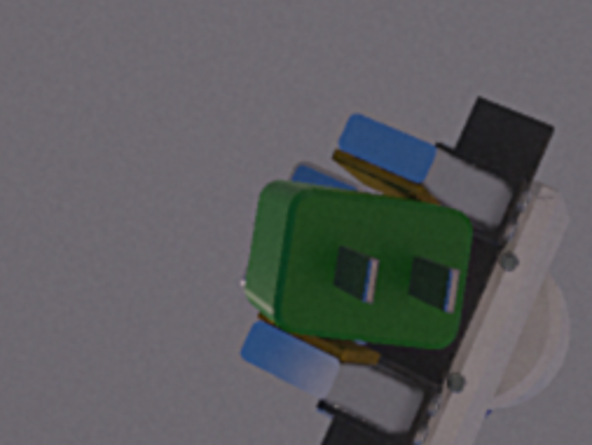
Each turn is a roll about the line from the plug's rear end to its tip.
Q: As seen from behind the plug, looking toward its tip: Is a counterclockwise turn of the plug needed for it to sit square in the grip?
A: yes
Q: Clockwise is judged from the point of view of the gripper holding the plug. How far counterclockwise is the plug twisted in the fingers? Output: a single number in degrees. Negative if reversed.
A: -17
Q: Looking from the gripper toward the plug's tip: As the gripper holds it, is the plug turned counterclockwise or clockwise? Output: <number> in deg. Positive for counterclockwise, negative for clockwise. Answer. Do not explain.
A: -17
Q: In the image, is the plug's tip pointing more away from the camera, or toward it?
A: toward
